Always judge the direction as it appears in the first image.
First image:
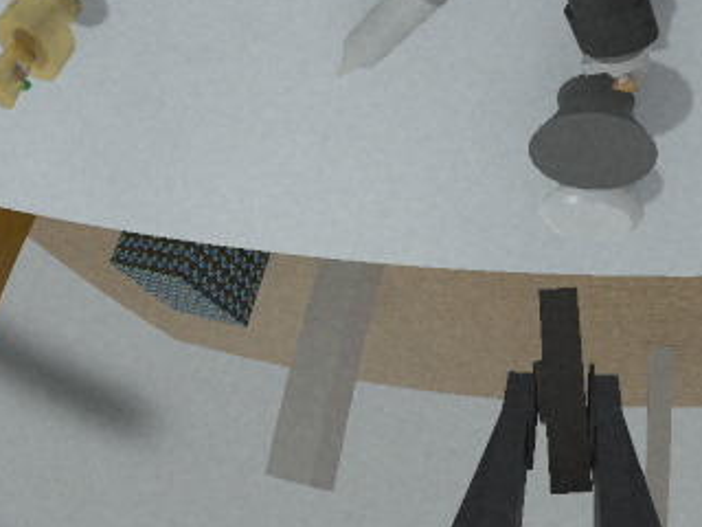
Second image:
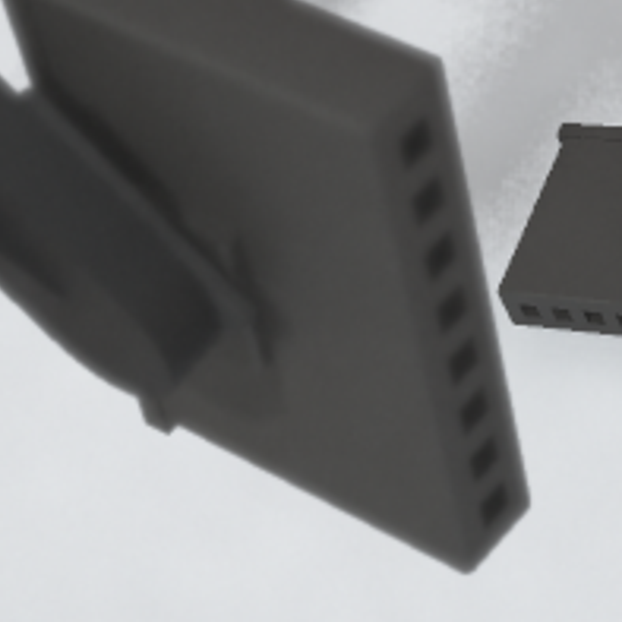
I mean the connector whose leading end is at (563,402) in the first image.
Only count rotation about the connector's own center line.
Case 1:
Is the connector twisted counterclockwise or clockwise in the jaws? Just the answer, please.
Counterclockwise

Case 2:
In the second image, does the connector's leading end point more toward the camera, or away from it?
Toward
